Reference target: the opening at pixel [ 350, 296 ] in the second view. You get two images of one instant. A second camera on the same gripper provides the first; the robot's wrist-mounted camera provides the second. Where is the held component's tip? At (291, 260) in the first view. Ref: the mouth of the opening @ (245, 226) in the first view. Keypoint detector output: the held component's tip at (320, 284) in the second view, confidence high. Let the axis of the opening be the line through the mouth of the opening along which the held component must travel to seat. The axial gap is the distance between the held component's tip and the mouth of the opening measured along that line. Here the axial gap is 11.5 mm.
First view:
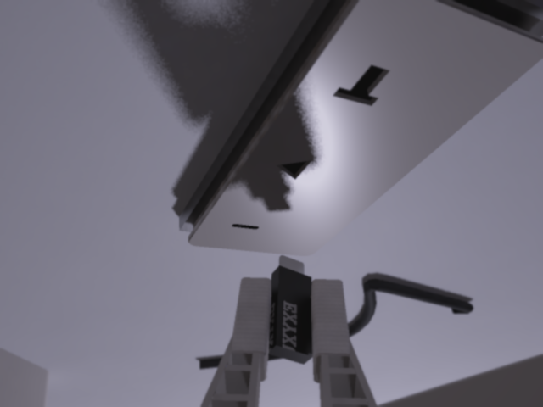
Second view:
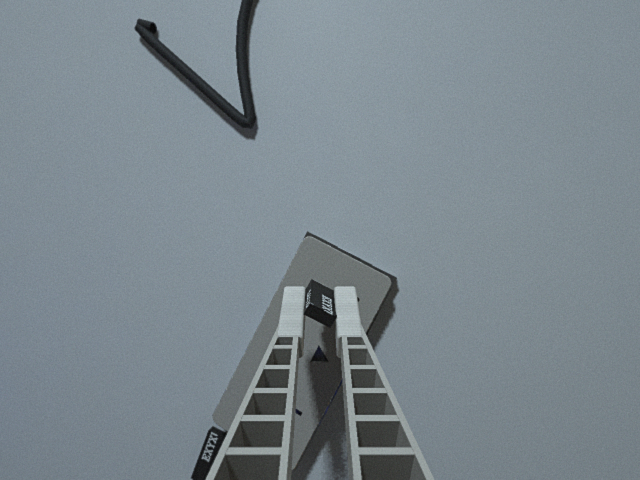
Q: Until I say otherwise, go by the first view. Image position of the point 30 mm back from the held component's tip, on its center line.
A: (290, 340)
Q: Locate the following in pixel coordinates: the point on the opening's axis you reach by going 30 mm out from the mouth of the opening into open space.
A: (255, 313)
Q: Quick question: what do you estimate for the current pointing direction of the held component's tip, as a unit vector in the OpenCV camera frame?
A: [0.04, -0.70, 0.71]
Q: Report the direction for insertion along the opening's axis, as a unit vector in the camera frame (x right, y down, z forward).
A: [-0.12, -0.86, 0.50]
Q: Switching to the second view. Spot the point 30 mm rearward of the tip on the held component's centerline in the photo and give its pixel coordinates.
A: (320, 310)
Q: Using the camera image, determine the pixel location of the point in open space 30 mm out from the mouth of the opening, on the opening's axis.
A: (345, 303)
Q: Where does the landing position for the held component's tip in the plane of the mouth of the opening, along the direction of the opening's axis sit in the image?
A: (323, 283)
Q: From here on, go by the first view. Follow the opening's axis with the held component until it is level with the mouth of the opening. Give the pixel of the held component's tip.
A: (287, 230)
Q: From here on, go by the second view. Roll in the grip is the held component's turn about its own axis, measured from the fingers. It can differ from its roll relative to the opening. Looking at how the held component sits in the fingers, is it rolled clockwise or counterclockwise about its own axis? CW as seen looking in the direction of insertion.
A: clockwise
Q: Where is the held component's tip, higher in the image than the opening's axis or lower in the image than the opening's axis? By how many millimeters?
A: higher, 6.4 mm
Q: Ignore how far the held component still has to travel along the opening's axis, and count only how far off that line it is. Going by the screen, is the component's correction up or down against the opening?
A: The correction is down on the screen.
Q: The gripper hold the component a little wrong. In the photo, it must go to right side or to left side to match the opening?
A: Right side
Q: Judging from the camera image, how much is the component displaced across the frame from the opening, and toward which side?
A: 14.0 mm toward the left
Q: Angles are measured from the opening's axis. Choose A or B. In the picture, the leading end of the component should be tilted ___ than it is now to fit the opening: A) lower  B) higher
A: A
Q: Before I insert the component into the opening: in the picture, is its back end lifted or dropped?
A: Dropped
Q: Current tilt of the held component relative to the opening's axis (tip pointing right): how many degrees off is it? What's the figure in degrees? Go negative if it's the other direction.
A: -9
